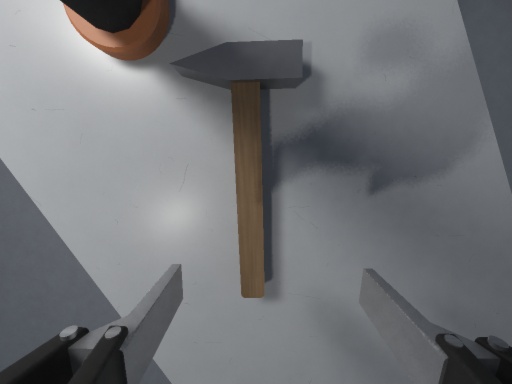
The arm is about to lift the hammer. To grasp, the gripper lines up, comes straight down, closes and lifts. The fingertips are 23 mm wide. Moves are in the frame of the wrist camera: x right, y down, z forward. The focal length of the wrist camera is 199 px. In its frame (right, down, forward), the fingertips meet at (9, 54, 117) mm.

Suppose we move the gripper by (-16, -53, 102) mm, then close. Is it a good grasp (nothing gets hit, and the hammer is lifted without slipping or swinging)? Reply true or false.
false
